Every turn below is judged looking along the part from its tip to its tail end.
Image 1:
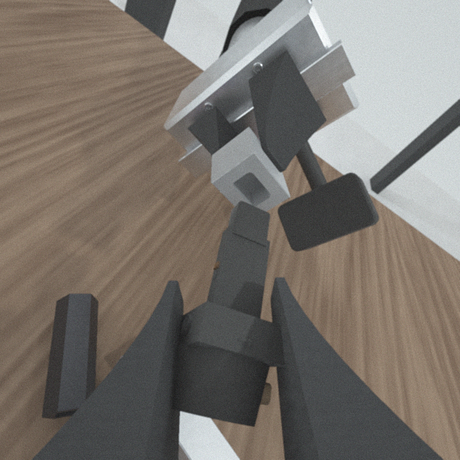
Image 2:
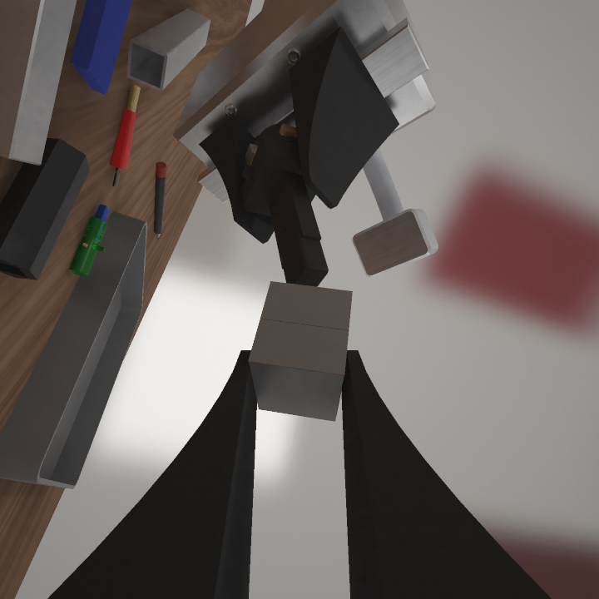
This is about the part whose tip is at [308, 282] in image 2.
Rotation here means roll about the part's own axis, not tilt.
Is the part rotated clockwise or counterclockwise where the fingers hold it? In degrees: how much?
Counterclockwise, 25°
